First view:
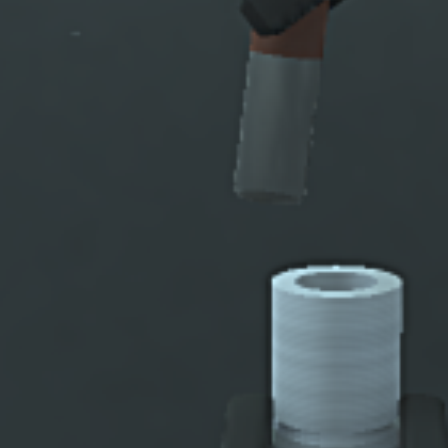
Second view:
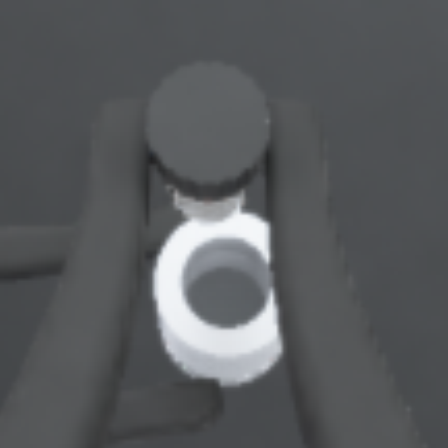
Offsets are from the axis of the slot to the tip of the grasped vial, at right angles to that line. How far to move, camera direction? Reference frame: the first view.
1 mm away from the camera.
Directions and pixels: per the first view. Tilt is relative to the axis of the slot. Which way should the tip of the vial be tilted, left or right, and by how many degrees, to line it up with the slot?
Right, 7 degrees
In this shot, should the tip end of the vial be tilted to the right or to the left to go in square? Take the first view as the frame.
It should be tilted to the right.
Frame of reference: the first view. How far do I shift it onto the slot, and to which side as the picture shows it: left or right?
9 mm to the right
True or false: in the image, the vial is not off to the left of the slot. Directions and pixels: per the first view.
False
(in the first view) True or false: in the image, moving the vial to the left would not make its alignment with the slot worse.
False
